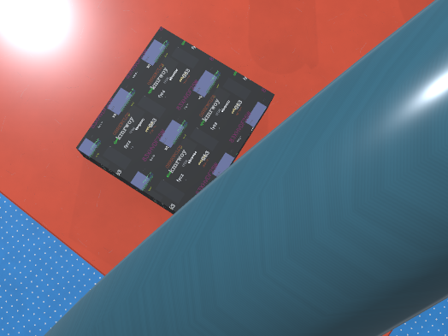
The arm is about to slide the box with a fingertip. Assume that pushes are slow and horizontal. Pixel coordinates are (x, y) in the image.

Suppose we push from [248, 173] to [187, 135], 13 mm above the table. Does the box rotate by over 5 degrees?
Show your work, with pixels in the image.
In the image, it goes mostly left.
The center of mass is at [176, 126].
The push's line passes through the center of mass.
Pushing left, through the center of mass, slides it with almost no turn.
Answer: No.
